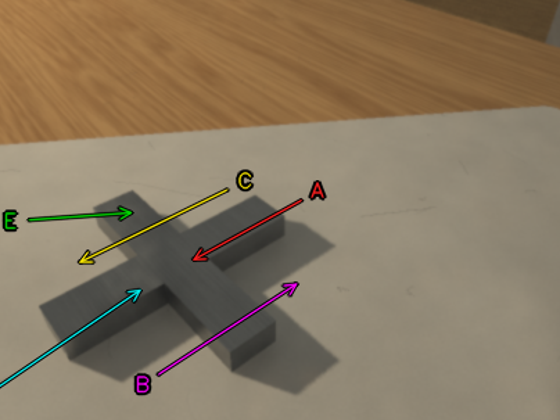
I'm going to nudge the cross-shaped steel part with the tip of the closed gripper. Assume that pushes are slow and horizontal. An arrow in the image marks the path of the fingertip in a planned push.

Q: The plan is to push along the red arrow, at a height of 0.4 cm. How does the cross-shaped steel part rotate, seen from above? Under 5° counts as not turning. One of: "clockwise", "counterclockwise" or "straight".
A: straight
